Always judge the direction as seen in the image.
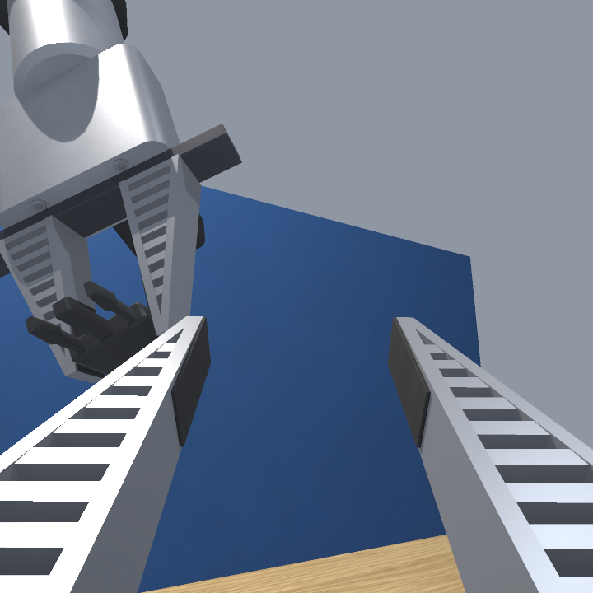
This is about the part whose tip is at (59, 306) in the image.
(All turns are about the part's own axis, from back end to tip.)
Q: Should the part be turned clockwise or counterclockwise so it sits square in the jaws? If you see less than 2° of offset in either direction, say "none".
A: Clockwise
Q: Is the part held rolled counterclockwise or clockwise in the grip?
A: Counterclockwise
